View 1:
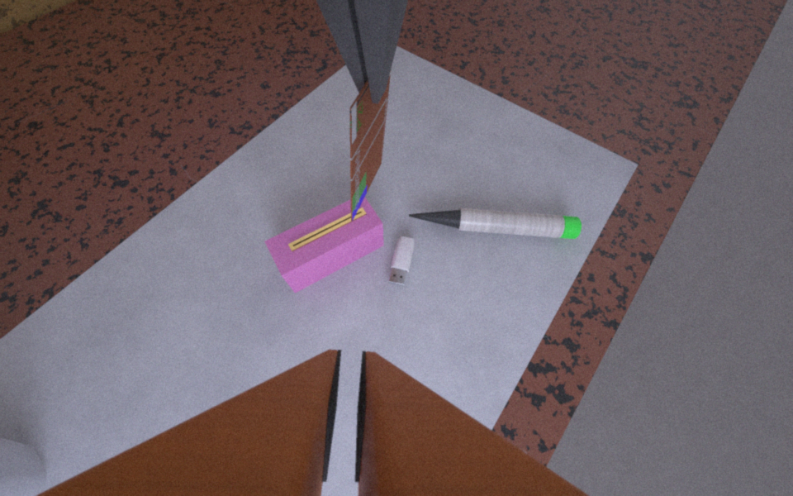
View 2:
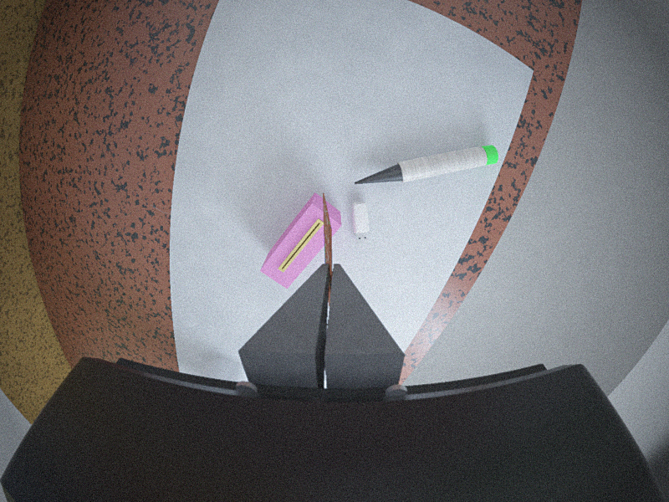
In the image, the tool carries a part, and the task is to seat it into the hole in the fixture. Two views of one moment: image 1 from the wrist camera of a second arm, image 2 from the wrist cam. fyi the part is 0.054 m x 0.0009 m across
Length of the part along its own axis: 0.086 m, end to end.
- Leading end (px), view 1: [367, 190]
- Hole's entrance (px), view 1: [328, 228]
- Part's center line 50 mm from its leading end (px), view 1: [370, 133]
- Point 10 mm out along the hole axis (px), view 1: [325, 221]
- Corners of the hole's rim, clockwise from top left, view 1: [294, 244], [359, 211], [360, 213], [294, 245]
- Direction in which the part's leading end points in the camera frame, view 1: [-0.11, 0.49, 0.87]
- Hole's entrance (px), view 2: [299, 247]
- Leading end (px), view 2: [324, 230]
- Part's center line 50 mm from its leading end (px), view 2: [327, 257]
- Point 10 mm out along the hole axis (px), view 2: [298, 252]
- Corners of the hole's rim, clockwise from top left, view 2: [318, 223], [319, 224], [283, 268], [282, 267]
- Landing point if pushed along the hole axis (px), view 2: [325, 219]
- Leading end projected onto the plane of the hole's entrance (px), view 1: [369, 209]
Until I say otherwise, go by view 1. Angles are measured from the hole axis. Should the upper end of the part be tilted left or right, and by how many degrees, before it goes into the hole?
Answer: Left, 6 degrees
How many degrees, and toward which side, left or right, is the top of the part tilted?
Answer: 6 degrees, right
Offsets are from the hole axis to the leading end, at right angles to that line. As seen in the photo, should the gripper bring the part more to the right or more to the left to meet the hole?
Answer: It should bring it more to the left.
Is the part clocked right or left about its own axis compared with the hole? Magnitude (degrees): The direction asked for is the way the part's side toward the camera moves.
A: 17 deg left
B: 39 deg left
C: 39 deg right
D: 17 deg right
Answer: C
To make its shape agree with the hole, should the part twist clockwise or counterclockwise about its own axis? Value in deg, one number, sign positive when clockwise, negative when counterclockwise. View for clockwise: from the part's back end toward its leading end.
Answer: +39
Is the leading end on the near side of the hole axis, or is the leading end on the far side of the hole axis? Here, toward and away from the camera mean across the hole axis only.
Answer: Far side
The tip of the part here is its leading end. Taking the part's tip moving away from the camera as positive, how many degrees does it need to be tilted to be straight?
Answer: 2°
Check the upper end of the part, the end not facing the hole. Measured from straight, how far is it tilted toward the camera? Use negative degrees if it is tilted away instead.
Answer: -2°
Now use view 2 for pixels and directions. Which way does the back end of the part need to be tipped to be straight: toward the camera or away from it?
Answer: The back end needs to be tipped away from the camera.
